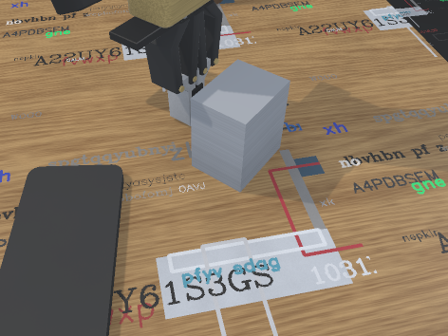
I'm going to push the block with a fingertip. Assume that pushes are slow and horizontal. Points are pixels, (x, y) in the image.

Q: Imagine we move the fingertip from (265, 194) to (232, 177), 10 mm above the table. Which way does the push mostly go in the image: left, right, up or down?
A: left

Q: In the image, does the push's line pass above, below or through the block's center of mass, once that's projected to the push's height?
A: Below it

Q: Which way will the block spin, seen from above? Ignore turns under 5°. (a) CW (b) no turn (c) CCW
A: a
